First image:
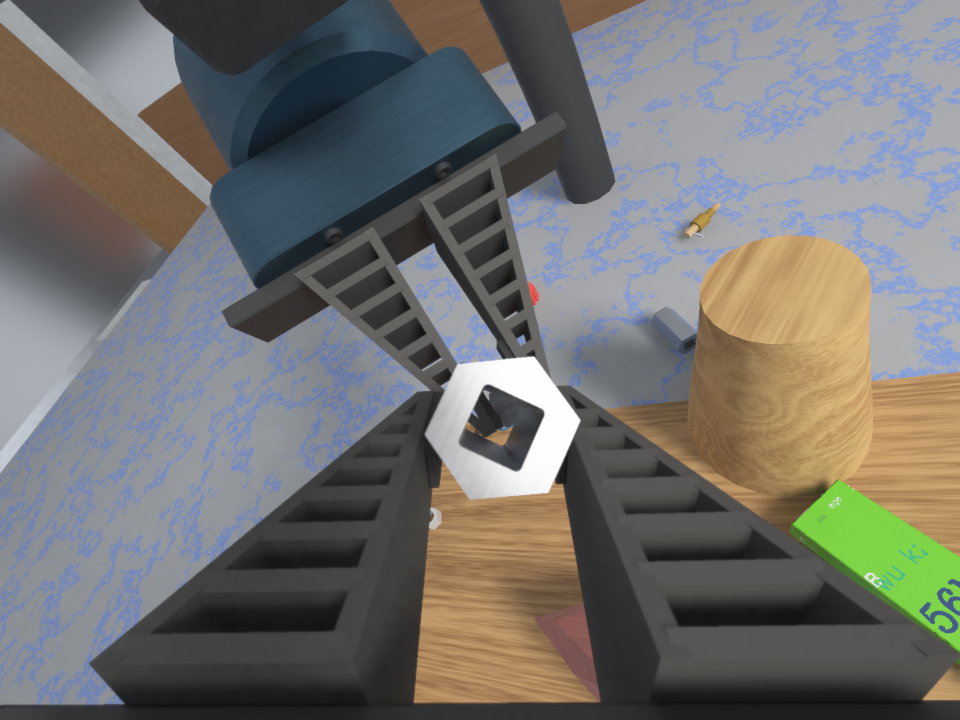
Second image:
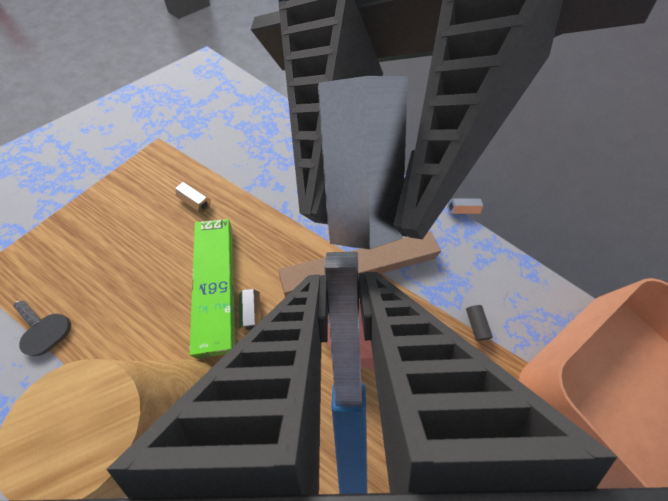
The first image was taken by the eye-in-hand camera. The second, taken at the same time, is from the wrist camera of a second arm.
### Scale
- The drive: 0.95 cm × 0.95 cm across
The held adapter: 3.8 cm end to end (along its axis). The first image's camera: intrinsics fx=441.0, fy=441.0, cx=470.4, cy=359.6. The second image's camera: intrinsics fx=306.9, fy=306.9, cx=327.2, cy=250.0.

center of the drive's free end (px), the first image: [513, 401]
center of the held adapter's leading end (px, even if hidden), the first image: [493, 417]
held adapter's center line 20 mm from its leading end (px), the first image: [496, 421]
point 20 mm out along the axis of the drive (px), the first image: [518, 396]
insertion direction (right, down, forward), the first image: [0.05, 0.15, 0.99]
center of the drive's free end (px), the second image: [341, 259]
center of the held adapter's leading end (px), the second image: [363, 235]
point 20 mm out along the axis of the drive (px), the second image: [338, 191]
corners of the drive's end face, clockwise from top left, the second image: [326, 252], [357, 251], [358, 266], [323, 267]
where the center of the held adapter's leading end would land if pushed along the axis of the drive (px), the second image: [363, 256]
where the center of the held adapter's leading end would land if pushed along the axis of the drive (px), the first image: [493, 418]
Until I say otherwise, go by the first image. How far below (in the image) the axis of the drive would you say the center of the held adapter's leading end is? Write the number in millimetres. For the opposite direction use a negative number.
3.9
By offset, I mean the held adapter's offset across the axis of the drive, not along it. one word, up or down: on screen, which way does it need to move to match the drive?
up
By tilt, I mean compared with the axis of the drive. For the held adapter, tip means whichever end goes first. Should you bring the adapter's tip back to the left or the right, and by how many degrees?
The right, 2°
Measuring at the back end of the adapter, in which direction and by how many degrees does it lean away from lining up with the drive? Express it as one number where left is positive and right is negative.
-2°
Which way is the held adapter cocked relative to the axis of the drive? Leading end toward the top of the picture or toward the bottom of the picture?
up
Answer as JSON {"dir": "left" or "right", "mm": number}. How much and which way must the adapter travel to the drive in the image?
{"dir": "right", "mm": 5.1}
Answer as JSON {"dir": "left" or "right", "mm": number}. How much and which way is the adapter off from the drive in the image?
{"dir": "left", "mm": 5.1}
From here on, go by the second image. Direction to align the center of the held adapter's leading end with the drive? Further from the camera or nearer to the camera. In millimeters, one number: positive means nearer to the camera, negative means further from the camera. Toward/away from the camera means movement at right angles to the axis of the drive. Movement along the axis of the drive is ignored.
0.9
